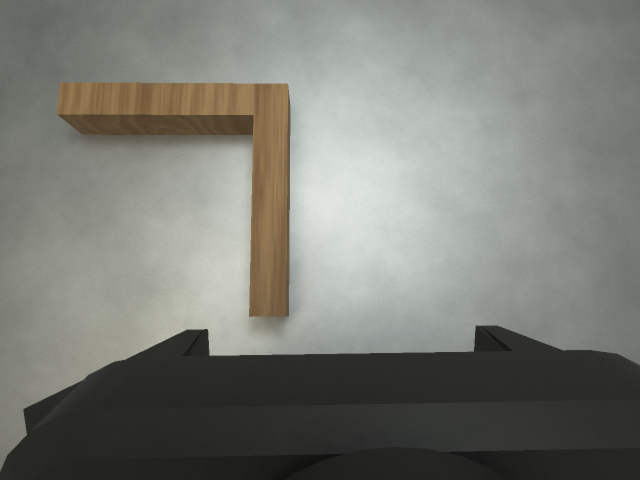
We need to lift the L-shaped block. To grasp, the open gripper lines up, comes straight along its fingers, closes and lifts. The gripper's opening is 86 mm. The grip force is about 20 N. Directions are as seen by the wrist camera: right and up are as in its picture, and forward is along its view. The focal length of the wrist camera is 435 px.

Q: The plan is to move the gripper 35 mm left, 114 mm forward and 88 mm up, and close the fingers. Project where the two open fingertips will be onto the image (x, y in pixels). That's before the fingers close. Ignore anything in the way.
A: (199, 148) and (346, 147)

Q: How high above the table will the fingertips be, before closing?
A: 10 mm

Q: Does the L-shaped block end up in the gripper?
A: Yes

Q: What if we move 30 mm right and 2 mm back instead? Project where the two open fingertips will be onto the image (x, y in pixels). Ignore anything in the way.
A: (302, 348) and (570, 344)

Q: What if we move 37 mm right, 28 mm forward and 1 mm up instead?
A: (324, 326) and (543, 323)
